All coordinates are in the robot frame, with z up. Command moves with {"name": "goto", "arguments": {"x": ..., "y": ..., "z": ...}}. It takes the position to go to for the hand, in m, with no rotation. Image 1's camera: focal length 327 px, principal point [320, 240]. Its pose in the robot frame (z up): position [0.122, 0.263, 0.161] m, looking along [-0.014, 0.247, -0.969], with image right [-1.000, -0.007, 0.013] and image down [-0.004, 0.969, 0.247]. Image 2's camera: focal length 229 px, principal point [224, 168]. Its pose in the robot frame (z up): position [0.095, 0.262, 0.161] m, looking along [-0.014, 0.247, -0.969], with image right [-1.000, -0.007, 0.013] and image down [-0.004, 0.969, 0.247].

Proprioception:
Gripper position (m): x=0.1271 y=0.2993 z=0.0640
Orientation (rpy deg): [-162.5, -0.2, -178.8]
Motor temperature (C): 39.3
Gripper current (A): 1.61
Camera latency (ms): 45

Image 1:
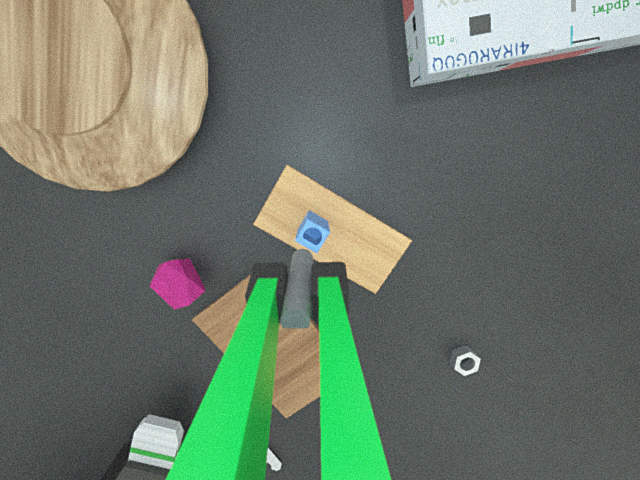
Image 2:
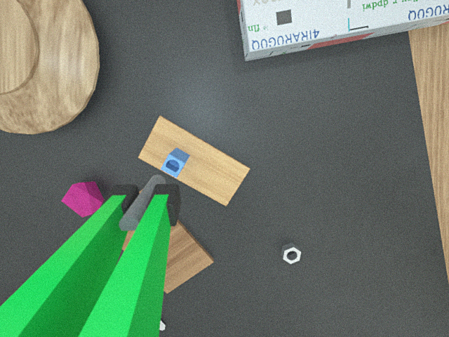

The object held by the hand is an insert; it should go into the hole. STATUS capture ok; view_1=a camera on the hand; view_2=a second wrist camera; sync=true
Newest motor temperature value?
39.3 C
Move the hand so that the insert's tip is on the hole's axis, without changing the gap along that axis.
{"name": "goto", "arguments": {"x": 0.1238, "y": 0.2964, "z": 0.0640}}
